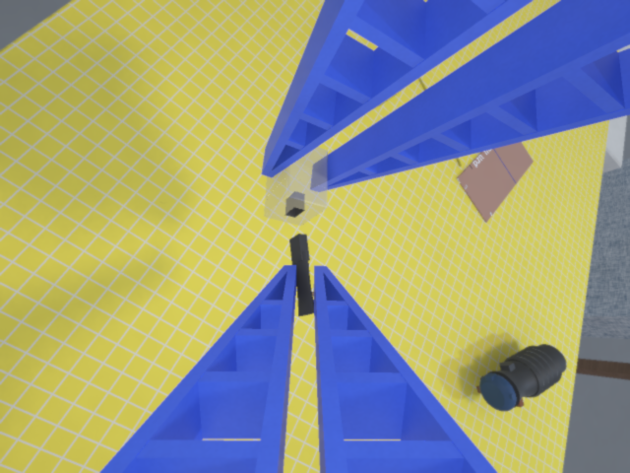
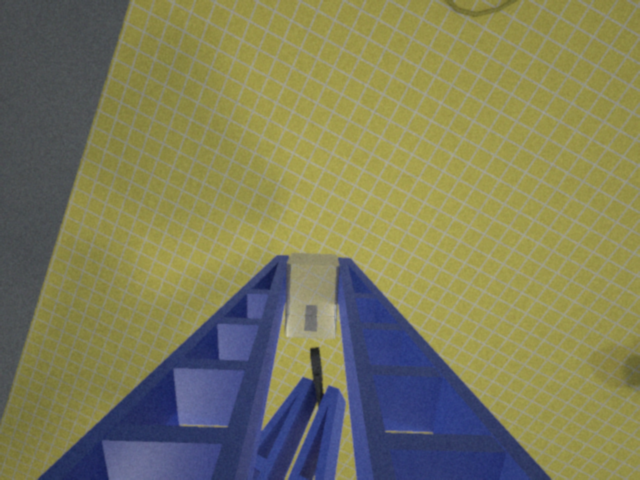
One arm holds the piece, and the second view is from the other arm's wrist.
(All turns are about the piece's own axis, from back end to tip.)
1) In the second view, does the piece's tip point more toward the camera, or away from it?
Toward
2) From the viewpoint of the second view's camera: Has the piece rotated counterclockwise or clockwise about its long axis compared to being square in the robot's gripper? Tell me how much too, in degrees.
31° counterclockwise
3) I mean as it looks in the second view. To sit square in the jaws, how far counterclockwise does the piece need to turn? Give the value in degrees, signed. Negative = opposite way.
-31
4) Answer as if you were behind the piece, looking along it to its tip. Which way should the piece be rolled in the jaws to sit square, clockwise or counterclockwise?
Counterclockwise
